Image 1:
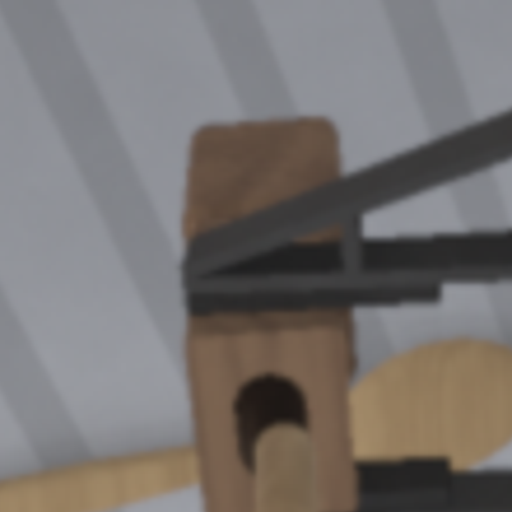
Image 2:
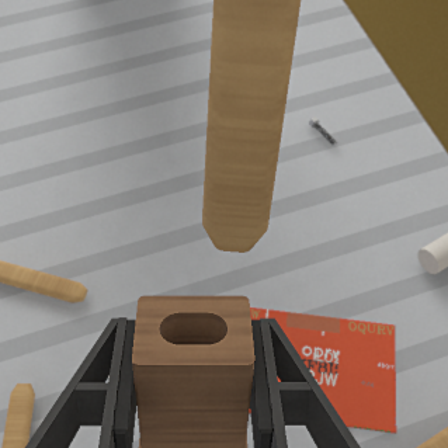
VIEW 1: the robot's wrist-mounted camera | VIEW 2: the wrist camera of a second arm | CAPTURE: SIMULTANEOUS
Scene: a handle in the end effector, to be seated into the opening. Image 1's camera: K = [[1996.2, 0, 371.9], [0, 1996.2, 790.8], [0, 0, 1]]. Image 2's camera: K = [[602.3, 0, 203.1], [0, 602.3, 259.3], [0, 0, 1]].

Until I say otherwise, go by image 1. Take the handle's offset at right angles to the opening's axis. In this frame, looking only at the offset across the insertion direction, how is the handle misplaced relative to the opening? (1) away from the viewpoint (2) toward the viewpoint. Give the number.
2
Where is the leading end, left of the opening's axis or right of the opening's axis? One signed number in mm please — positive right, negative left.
1.1
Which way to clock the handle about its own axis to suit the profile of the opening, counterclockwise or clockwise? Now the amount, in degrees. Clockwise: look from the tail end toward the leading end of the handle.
counterclockwise, 5 degrees
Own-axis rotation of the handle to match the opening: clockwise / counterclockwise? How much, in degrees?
counterclockwise, 5 degrees
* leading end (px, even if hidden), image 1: [284, 458]
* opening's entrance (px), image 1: [272, 428]
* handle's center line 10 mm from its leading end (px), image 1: [285, 503]
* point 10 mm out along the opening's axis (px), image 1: [273, 470]
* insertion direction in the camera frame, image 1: [-0.04, -0.56, 0.83]
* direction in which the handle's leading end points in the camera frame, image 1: [-0.05, -0.54, 0.84]
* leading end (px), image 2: [232, 244]
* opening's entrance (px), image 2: [193, 328]
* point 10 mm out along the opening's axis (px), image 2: [193, 287]
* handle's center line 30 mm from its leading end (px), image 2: [252, 51]
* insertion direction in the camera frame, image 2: [-0.01, 0.75, 0.66]
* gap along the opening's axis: 20.4 mm
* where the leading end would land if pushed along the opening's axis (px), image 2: [227, 335]
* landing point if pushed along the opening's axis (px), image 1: [283, 372]
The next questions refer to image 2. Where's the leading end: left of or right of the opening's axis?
right
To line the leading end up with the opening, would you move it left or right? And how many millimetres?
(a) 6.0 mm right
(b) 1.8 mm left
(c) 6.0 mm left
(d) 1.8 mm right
c
